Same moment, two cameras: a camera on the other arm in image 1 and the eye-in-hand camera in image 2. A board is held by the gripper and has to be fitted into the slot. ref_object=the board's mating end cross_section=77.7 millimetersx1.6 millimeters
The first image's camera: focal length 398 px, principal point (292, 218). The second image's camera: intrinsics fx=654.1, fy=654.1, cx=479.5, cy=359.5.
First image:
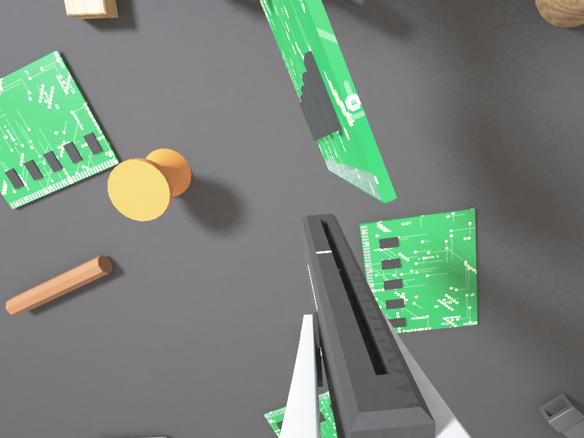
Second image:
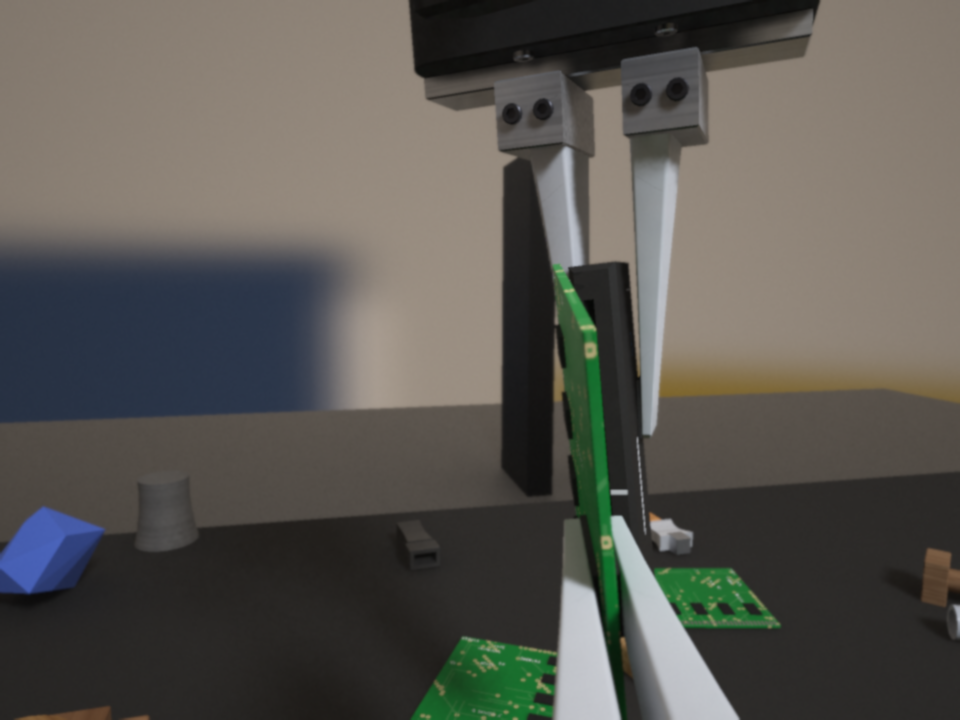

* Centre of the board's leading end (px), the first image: (347, 178)
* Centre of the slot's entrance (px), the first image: (342, 268)
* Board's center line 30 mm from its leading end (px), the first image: (292, 41)
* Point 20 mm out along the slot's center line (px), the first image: (340, 193)
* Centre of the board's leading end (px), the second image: (572, 437)
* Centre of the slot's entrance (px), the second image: (602, 450)
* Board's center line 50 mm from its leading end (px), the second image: (599, 560)
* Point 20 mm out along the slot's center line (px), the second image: (583, 471)
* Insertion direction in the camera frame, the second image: [0.39, -0.12, 0.91]
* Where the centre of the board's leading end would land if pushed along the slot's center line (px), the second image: (597, 415)
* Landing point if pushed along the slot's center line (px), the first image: (350, 285)

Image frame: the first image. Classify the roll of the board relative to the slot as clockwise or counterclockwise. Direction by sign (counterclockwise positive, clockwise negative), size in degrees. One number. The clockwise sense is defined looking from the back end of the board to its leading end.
-1

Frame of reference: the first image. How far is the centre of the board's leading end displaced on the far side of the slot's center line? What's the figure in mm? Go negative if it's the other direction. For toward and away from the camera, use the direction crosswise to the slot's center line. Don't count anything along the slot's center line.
-9.3

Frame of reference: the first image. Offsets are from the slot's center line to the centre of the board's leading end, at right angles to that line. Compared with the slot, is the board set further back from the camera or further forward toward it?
Further forward

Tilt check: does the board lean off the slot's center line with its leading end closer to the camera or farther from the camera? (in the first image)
Closer

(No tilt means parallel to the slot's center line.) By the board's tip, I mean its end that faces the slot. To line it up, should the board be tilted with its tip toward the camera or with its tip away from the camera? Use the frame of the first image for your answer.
Tilt it 7° with its tip away from the camera.

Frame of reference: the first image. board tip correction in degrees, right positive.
-20

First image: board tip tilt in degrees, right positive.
20

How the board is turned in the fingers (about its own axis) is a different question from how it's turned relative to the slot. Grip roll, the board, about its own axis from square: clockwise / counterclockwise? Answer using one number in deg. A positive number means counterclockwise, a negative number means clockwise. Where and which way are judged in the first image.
+1

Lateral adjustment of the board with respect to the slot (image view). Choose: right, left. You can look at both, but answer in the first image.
Left

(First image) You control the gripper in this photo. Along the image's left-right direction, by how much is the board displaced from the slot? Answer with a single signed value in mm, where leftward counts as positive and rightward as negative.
-1.8 mm
